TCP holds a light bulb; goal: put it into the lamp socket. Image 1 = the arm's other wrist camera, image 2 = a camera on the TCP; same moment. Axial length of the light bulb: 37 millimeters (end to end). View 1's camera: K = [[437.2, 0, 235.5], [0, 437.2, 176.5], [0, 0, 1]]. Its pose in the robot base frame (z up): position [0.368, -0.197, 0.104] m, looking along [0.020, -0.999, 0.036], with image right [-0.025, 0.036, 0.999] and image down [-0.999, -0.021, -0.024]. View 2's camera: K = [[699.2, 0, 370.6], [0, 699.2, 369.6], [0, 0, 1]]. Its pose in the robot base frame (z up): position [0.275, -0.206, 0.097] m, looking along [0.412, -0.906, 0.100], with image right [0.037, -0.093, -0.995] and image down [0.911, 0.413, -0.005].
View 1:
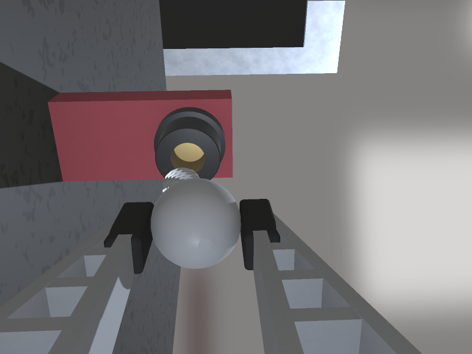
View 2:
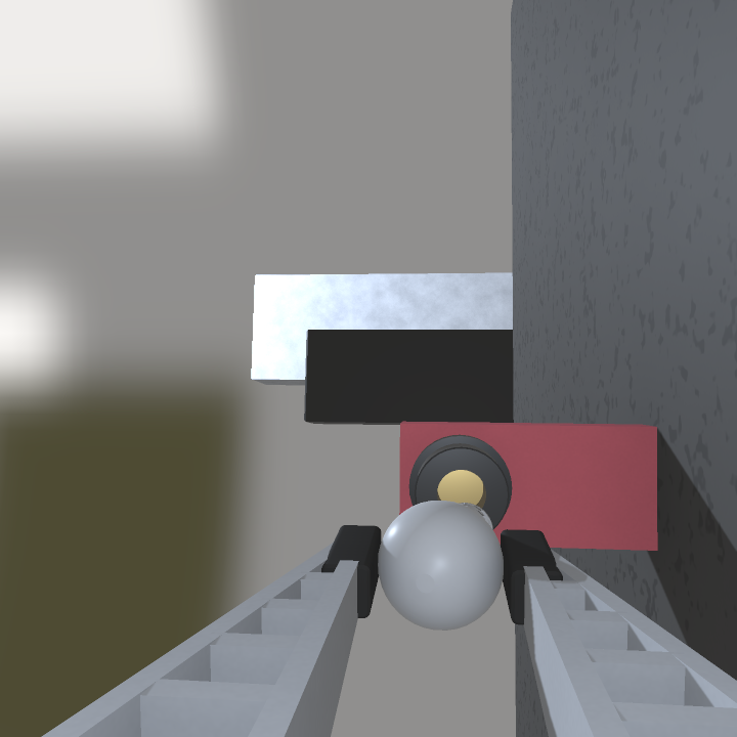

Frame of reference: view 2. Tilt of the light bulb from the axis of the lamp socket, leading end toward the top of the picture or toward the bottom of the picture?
up
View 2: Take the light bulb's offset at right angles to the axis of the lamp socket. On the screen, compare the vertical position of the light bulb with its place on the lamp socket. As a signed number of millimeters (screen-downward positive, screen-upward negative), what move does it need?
-3.3 mm
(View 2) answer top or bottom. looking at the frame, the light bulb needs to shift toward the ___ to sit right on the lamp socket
top
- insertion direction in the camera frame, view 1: [-0.04, -0.42, 0.91]
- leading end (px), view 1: (181, 184)
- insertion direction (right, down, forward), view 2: [0.10, 0.03, 0.99]
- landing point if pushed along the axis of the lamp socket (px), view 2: (462, 507)
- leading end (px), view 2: (466, 528)
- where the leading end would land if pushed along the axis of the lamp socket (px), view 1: (186, 150)
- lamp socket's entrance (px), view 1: (187, 158)
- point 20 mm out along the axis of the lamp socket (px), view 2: (464, 507)
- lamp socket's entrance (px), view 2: (461, 494)
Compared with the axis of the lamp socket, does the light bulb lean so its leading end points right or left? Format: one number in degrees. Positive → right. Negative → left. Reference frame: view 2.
12.6
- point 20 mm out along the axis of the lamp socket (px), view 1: (184, 182)
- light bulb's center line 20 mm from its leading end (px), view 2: (447, 554)
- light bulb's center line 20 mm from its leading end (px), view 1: (192, 213)
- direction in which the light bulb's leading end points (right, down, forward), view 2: [0.31, -0.03, 0.95]
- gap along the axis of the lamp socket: 28.5 mm
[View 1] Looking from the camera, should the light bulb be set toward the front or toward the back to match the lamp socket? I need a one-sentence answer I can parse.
It should be set toward the back.
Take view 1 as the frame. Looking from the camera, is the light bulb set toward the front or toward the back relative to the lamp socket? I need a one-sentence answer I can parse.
It is set toward the front.
